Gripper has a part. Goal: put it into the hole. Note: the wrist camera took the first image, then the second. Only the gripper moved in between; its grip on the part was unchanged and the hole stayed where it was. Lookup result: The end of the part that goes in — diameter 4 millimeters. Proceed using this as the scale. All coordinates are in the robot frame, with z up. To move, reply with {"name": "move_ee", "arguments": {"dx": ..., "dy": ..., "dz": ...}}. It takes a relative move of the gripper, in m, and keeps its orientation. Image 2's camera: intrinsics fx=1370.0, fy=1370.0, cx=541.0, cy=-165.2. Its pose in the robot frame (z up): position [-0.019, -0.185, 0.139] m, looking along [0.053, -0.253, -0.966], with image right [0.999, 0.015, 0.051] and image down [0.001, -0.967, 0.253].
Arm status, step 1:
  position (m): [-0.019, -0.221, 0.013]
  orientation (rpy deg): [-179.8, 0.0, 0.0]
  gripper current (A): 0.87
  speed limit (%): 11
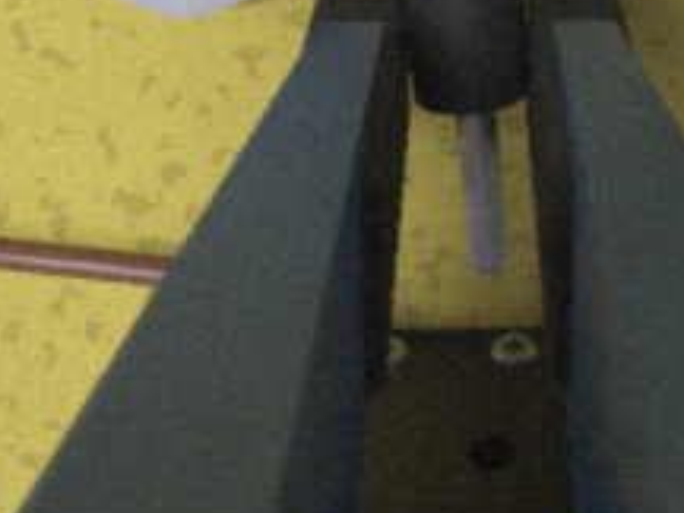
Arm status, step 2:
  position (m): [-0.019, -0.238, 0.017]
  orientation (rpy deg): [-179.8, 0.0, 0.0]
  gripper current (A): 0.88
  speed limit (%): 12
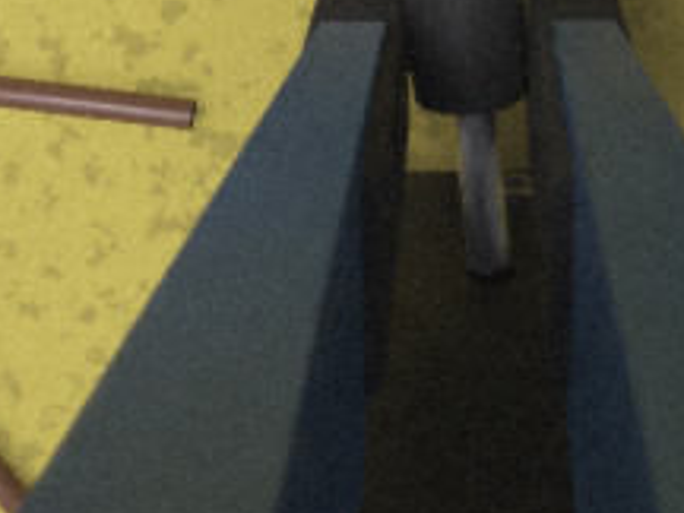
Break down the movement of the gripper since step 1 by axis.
[0.000, -0.017, 0.004]
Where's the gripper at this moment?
[-0.019, -0.238, 0.017]
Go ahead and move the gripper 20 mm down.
{"name": "move_ee", "arguments": {"dx": 0.000, "dy": 0.000, "dz": -0.020}}
